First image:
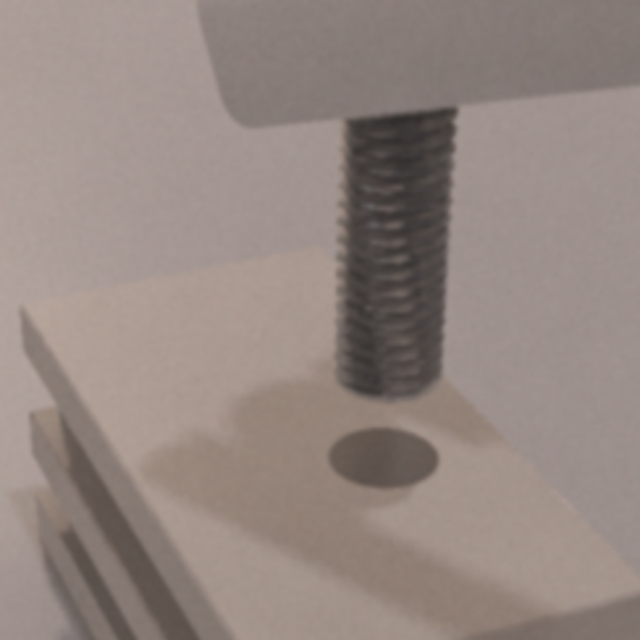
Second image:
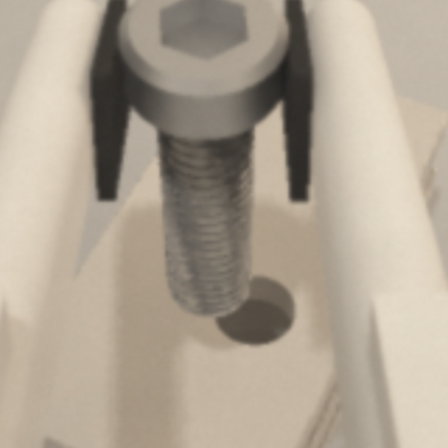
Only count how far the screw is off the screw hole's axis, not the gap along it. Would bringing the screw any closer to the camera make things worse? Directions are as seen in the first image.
Yes
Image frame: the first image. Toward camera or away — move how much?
8.6 mm away from the camera.
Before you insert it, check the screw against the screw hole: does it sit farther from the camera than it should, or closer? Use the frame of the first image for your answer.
Closer
